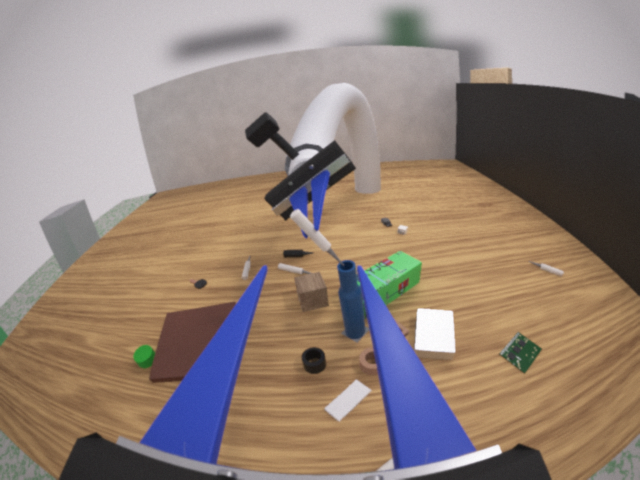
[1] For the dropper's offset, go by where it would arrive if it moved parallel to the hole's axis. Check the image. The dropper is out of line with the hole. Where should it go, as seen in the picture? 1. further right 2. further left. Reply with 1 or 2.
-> 1
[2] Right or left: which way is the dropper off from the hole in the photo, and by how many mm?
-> Left, 2.8 mm
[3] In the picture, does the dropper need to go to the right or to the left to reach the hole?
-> It needs to go to the right.
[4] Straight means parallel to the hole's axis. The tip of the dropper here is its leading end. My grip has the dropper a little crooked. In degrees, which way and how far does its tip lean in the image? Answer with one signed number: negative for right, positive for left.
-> -28.3°
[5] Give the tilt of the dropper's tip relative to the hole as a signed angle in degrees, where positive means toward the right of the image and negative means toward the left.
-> +28.3°
